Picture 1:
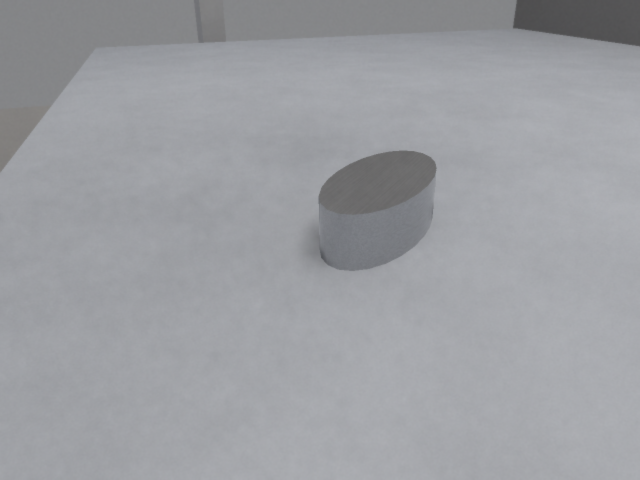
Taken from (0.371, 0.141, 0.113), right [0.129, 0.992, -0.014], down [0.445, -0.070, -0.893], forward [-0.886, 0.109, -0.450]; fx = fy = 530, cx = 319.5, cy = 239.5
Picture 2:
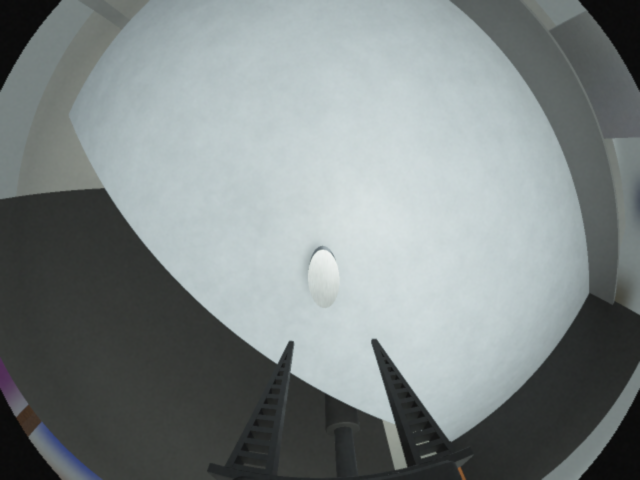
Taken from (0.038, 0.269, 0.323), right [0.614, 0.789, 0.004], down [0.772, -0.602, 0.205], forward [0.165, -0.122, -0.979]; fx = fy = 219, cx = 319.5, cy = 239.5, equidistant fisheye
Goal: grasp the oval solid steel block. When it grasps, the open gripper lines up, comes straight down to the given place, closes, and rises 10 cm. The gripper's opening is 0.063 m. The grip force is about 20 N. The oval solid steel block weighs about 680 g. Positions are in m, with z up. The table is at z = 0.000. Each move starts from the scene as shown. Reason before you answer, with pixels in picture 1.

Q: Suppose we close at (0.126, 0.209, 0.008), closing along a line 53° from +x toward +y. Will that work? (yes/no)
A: Open fingertips: (339, 191) and (453, 213)
Their height above the table: 0.008 m
Way in: clear.
The fingers overlap it by 0.018 m from their tips.
Width at the pads: 0.043 m
Once gripped, the pads press on it about 10° from head-on.
Weight: about 680 g
Center of mass: (380, 203), 0.017 m horizontally from the middle of where it's gripped
The pads can hold that.
Answer: yes

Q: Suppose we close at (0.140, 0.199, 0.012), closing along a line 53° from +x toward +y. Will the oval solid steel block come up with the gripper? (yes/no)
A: Open fingertips: (323, 194) and (442, 218)
Their height above the table: 0.012 m
Way in: clear.
The fingers overlap it by 0.014 m from their tips.
Width at the pads: 0.045 m
Once gripped, the pads press on it head-on.
Weight: about 680 g
Center of mass: (380, 203), 0.002 m horizontally from the middle of where it's gripped
The pads can hold that.
Answer: yes

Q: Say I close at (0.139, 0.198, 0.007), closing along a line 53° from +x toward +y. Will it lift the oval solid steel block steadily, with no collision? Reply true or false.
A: Open fingertips: (320, 202) and (438, 226)
Their height above the table: 0.007 m
Way in: clear.
The fingers overlap it by 0.019 m from their tips.
Width at the pads: 0.045 m
Once gripped, the pads press on it head-on.
Weight: about 680 g
Center of mass: (380, 203), 0.001 m horizontally from the middle of where it's gripped
The pads can hold that.
Answer: true
